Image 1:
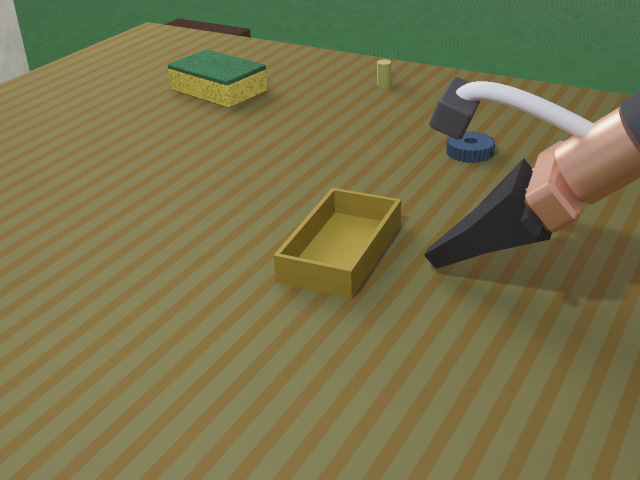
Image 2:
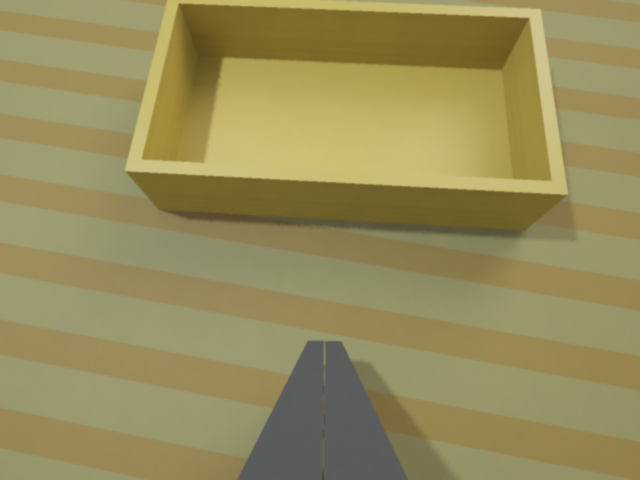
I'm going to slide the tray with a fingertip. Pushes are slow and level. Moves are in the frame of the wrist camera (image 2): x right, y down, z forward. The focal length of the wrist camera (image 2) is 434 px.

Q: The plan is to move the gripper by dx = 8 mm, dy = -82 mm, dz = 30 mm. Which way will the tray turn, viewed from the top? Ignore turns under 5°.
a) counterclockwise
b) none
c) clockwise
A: b
